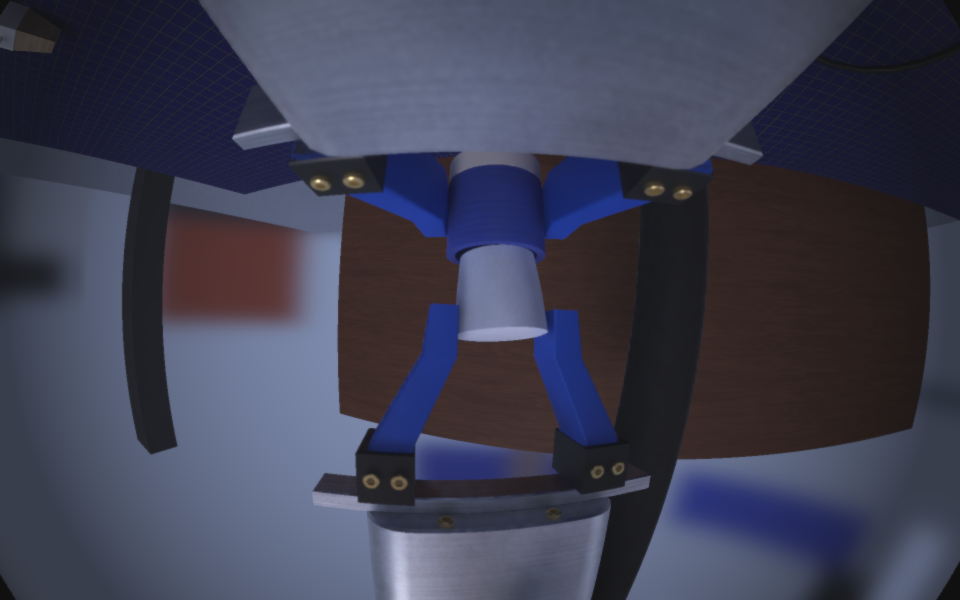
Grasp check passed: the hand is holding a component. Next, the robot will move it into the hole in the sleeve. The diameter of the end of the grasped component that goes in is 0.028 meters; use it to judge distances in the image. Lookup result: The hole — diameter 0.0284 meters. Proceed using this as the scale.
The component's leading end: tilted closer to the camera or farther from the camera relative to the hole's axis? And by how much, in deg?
5° farther

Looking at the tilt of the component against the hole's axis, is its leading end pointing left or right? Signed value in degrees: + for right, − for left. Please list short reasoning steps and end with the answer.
Leading end at (497, 259)
20 mm back along its center line: (500, 317)
If it were straight, that would be at (497, 318)
The difference has a component of 3.2 px right
At about 3.08 px/mm, that's 3.2 / 3.08 = 1.0 mm
Its back end leans asin(1.0 / 20) = 3° that way, so its leading end points left
So: -3

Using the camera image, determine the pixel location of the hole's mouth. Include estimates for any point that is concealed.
(495, 257)

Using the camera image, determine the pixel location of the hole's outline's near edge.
(495, 244)

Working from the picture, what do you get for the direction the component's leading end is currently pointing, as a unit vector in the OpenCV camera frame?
[-0.04, -0.96, 0.26]

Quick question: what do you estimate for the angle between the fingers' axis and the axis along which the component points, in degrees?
9

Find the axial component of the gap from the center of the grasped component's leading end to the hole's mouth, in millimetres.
1.4

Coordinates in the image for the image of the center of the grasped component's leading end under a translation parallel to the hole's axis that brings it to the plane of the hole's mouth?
(497, 255)
